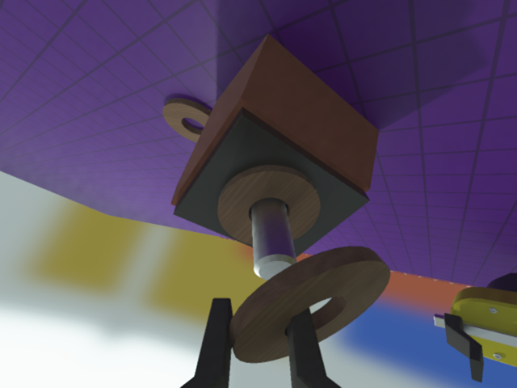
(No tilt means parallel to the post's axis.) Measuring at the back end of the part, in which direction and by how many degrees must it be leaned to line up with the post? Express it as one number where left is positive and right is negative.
+18°
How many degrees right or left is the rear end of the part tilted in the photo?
18° right.
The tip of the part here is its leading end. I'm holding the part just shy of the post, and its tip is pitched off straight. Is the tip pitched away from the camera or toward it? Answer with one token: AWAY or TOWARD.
TOWARD
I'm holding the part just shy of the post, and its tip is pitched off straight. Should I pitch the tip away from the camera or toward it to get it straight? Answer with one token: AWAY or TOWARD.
AWAY
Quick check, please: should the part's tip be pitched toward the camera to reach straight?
No
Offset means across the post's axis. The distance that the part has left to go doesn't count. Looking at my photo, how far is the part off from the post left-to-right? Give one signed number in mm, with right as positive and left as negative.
+10.5 mm
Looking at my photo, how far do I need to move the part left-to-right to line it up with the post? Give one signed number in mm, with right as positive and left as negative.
-10.5 mm
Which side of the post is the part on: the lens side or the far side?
the lens side
